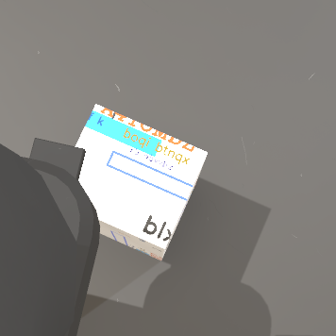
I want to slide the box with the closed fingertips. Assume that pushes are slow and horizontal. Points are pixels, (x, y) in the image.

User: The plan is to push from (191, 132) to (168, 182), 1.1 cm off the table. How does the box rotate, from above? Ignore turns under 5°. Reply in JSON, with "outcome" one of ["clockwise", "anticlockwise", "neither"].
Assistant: {"outcome": "clockwise"}

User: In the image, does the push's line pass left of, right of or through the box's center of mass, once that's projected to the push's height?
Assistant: Right of it

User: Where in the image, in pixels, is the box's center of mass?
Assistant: (131, 190)

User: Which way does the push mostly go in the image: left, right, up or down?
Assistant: down
